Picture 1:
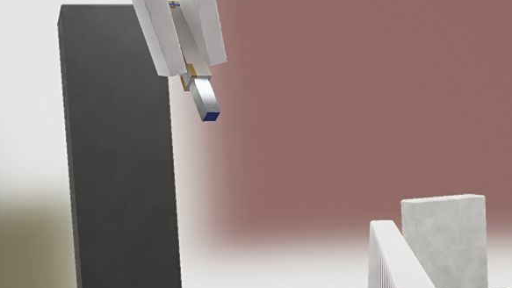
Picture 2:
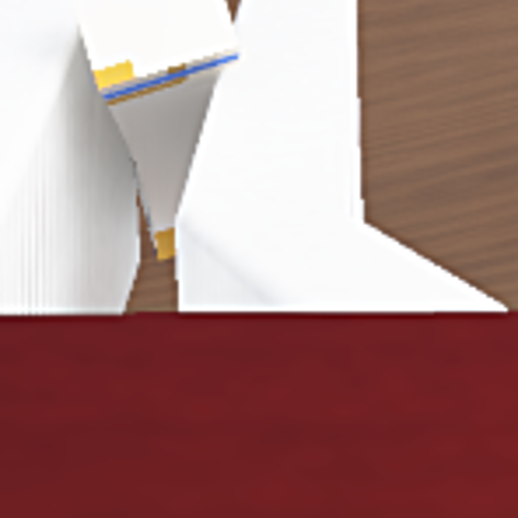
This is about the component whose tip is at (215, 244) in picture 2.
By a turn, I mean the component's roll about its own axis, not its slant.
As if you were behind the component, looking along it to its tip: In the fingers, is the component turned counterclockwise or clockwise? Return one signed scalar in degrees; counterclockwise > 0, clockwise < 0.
19
